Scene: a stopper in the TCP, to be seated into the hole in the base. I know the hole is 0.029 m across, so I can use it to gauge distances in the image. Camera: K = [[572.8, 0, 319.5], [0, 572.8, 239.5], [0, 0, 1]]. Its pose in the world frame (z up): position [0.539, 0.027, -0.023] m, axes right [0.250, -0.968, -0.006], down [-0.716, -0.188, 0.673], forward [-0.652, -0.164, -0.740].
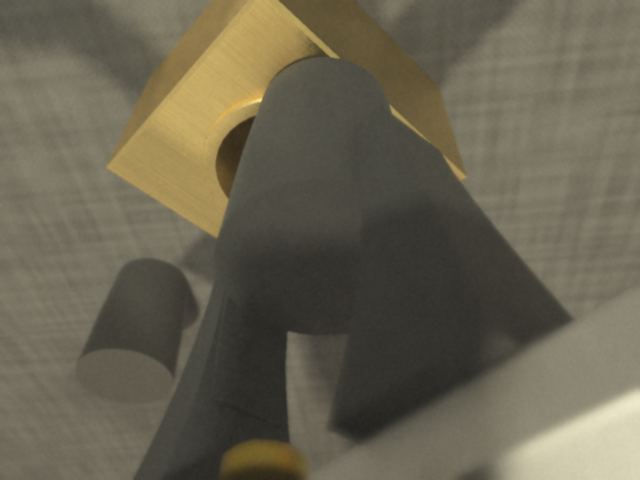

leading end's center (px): (324, 119)
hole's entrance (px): (285, 172)
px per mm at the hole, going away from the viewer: 3.9
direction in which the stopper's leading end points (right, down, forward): [0.02, -0.66, 0.75]
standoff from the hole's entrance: 1 mm
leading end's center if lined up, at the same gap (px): (284, 176)
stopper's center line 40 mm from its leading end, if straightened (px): (324, 267)
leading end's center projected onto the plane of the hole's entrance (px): (324, 116)
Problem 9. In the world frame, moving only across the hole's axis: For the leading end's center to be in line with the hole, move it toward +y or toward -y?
+y
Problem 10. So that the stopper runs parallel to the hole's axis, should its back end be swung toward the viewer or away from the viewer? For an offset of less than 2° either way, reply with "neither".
neither
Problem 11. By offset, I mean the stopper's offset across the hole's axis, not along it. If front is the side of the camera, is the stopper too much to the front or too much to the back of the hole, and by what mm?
Too much to the front, 14 mm.
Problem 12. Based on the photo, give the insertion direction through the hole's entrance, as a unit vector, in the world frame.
[0.00, 0.00, -1.00]
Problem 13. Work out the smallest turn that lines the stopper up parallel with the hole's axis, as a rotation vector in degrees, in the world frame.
[1, -1, 0]
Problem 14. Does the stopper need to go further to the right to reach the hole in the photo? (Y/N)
N
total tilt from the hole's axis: 1°
